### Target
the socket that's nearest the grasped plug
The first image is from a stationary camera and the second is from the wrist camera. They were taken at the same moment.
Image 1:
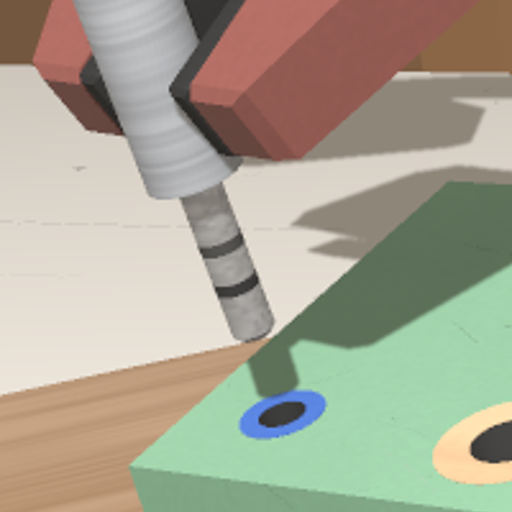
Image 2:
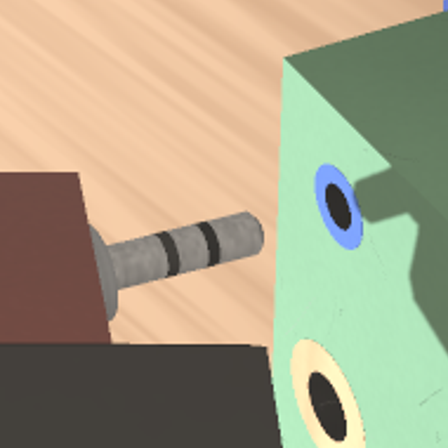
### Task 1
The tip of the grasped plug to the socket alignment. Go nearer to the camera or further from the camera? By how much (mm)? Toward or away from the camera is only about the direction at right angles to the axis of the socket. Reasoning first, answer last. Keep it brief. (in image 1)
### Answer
Image 1: leading end at (256, 334), socket at (282, 414)
Image 2: leading end at (256, 231), socket at (338, 206)
Let g be the gap along the axis, d the offset away from image 1's camera, and s the offset to the right in image 1
s ≈ 0.0 mm
In image 1 it looks 6.5 mm out along the axis: 0.89 g + 0.46 d = 6.5
In image 2 it looks 6.7 mm out along the axis: 0.9 g - 0.43 d - 0.01 s = 6.7
Solving: g = 7.4 mm, d = -0.1 mm
Answer: Further, 0.1 mm
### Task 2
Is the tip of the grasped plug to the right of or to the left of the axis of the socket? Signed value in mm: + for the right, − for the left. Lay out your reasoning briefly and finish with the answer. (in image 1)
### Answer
Leading end at (256, 334), socket at (282, 414)
Gap along the axis ≈ 7.3 mm
Pushed straight in, it lands at (282, 415)
Its miss has a component of 0.5 px to the left
Scale that way ≈ 12.85 px/mm
Offset = 0.5 / 12.85 = 0.0 mm
Answer: 0.0
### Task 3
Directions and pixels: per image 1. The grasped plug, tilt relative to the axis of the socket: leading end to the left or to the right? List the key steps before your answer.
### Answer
Leading end at (256, 334)
20 mm back along its center line: (168, 105)
If it were straight, that would be at (182, 105)
The difference has a component of 13.1 px to the left
At about 13.31 px/mm, that's 13.1 / 13.31 = 1.0 mm
Its back end leans asin(1.0 / 20) = 3° that way, so its leading end points to the right
Answer: Right
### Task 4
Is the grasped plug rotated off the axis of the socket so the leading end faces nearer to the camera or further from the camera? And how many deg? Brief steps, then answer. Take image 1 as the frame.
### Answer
Leading end at (256, 334)
20 mm back along its center line: (168, 105)
If it were straight, that would be at (182, 105)
The difference has a component of 5.8 px further from the camera
At about 5.03 px/mm, that's 5.8 / 5.03 = 1.2 mm
Its back end leans asin(1.2 / 20) = 3° that way, so its leading end points nearer to the camera
Answer: Nearer, 3°
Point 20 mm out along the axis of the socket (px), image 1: (210, 190)
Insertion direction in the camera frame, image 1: [0.29, 0.87, 0.40]
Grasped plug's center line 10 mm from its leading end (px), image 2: (142, 260)
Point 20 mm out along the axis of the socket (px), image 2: (111, 277)
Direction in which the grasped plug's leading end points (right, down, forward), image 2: [0.94, -0.18, 0.29]
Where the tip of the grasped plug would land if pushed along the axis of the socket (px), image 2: (338, 206)
